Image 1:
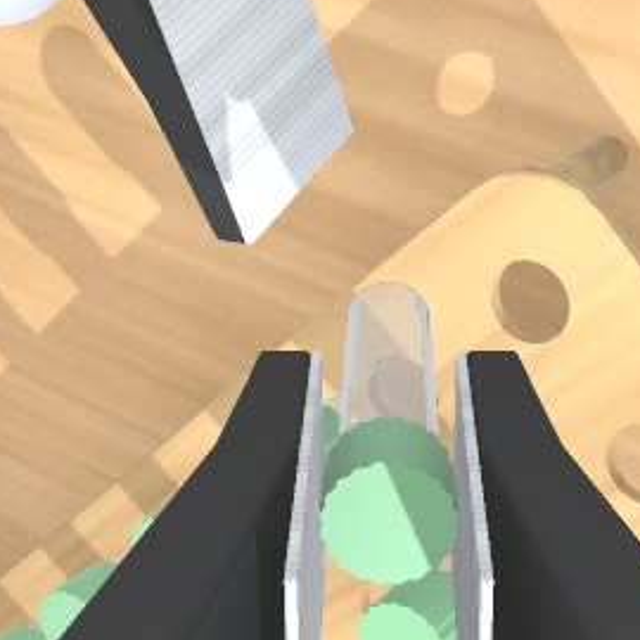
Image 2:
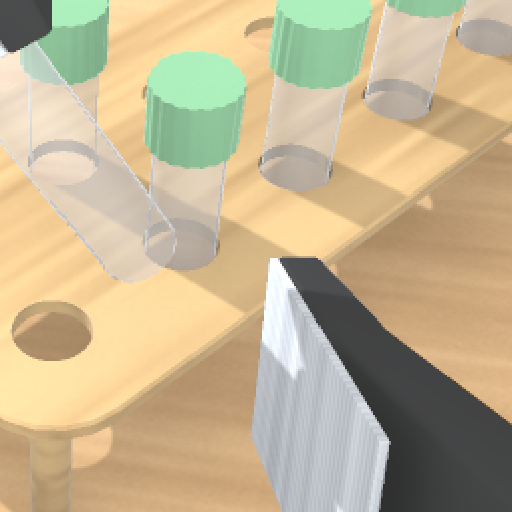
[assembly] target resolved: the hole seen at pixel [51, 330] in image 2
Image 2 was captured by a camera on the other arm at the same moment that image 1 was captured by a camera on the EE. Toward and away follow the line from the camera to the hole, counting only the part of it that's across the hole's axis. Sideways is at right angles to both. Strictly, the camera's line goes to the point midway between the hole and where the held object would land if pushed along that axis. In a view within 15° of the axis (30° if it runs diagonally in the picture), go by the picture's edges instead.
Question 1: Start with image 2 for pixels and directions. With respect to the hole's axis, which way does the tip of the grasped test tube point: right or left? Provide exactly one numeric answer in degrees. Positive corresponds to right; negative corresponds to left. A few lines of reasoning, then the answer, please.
Tip at (143, 254)
20 mm back along its center line: (53, 138)
If it were straight, that would be at (153, 115)
The difference has a component of 99.5 px left
At about 9.67 px/mm, that's 99.5 / 9.67 = 10.3 mm
Its rear end leans asin(10.3 / 20) = 31° that way, so its tip points right
Final answer: 31
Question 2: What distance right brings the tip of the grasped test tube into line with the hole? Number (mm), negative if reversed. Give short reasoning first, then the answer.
Tip at (143, 254), hole at (51, 330)
Gap along the axis ≈ 13.6 mm
Pushed straight in, it lands at (138, 334)
Its miss has a component of 86.2 px right
Scale that way ≈ 8.18 px/mm
Offset = 86.2 / 8.18 = 10.5 mm
Final answer: -10.5
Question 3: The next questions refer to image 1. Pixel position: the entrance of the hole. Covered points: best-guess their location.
(529, 302)
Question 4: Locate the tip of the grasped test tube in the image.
(388, 317)
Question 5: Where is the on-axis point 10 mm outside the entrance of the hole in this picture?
(488, 330)
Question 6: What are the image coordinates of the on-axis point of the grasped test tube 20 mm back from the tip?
(388, 391)
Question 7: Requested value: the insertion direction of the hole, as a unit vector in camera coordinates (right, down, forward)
[0.52, -0.35, 0.78]
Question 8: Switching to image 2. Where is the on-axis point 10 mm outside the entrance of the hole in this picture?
(51, 273)
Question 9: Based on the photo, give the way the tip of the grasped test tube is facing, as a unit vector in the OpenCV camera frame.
[0.56, 0.60, 0.57]
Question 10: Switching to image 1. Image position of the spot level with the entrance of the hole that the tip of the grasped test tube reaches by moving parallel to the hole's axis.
(448, 281)
